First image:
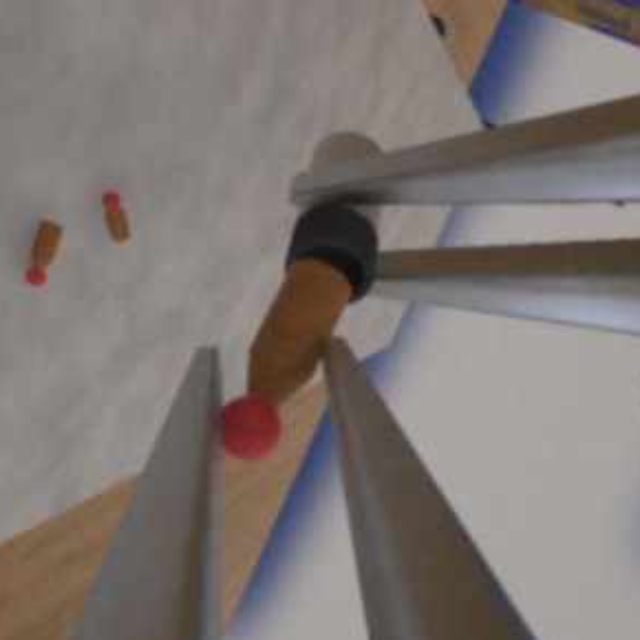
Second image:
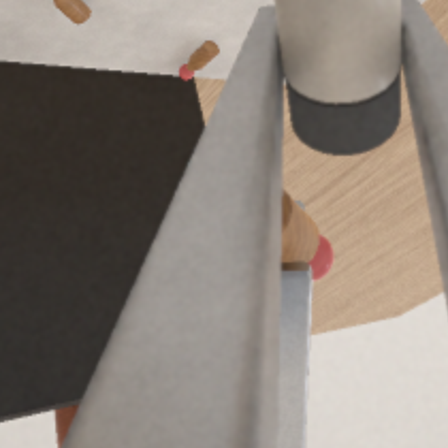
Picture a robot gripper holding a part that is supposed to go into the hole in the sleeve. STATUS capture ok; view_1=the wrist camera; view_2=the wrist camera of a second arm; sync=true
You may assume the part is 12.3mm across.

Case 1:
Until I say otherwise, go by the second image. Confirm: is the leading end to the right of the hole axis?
no
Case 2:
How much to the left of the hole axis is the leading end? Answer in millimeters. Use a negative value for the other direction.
18.1
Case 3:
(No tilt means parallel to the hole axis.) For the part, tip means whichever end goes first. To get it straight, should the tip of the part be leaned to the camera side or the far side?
Lean it 15.8° to the far side.
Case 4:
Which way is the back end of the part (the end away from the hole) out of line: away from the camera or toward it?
Away from the camera
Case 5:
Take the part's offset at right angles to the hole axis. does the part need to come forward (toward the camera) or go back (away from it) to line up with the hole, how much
back, 1.2 mm
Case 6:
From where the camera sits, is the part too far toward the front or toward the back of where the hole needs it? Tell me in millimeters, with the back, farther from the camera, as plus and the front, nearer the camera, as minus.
-1.2 mm
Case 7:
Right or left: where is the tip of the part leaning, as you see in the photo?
left
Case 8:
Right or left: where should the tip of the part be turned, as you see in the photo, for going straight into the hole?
right
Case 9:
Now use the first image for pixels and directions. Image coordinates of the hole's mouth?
(329, 273)
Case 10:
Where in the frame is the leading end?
(321, 279)
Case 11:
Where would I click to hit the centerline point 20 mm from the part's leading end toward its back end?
(277, 369)
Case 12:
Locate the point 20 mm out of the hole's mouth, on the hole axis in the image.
(317, 336)
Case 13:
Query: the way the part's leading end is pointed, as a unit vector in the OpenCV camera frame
[0.37, -0.82, 0.43]
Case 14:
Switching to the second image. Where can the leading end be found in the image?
(261, 212)
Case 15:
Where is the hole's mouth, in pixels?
(345, 113)
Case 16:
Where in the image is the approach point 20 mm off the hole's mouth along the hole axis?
(350, 184)
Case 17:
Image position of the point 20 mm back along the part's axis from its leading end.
(294, 242)
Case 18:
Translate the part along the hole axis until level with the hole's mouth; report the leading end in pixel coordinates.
(246, 133)
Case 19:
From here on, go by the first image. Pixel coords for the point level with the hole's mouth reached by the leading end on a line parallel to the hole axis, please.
(335, 206)
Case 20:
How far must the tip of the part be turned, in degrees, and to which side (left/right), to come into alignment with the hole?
13.0 degrees, left
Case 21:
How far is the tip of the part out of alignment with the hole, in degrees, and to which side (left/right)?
13.0 degrees, right
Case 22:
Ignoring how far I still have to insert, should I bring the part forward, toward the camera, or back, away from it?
I should bring it back.
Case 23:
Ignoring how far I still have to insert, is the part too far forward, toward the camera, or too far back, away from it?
It's too far forward.
